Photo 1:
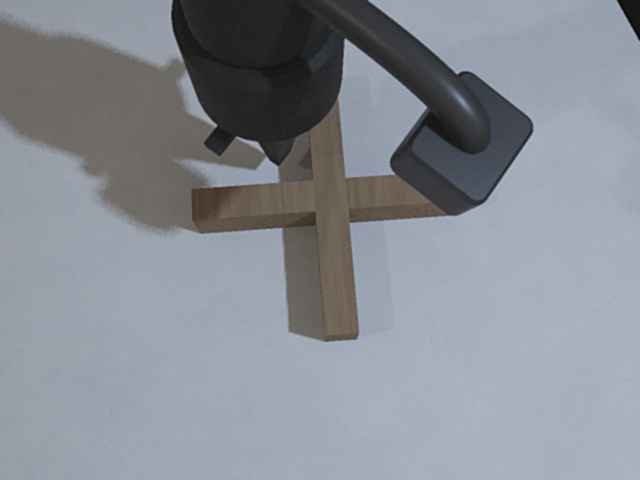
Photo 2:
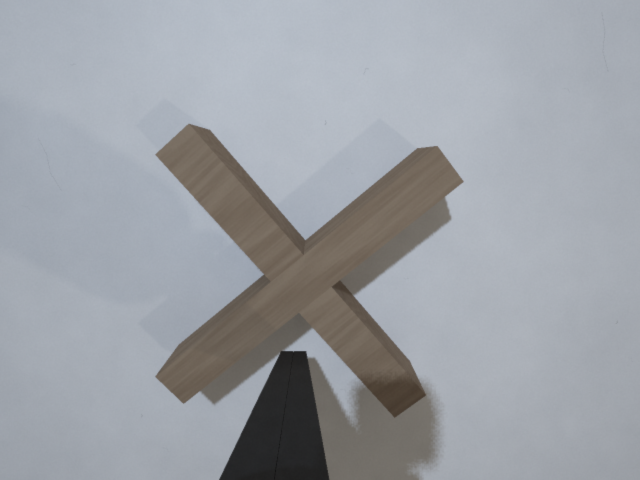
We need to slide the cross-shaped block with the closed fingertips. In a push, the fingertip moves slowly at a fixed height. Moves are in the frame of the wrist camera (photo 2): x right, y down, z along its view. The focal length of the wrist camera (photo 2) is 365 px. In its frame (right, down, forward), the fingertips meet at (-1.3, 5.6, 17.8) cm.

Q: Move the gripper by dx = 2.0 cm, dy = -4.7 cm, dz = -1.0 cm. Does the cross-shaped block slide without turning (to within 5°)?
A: No
